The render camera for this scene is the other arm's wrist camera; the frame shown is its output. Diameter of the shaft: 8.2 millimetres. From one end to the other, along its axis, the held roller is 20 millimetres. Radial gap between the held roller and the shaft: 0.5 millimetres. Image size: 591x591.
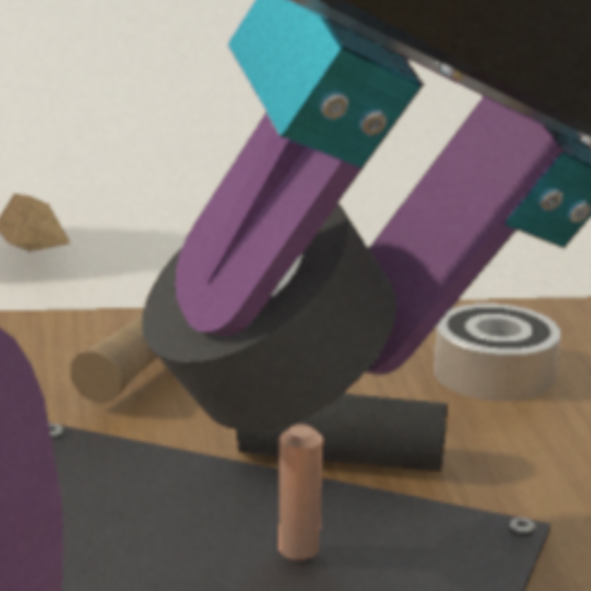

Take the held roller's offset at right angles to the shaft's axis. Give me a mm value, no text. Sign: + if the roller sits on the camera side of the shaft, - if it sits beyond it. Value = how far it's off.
-2.3
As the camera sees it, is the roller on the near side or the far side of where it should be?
the far side
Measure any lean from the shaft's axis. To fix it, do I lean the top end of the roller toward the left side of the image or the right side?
Right side
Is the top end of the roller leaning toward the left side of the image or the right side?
Left side
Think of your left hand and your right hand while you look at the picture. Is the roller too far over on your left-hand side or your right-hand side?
It's too far over on the left-hand side.
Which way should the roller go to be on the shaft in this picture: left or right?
right
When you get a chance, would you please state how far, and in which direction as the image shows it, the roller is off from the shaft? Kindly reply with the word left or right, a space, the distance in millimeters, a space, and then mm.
left 1.1 mm
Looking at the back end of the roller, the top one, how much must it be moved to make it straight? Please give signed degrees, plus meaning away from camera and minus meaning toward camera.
+17°
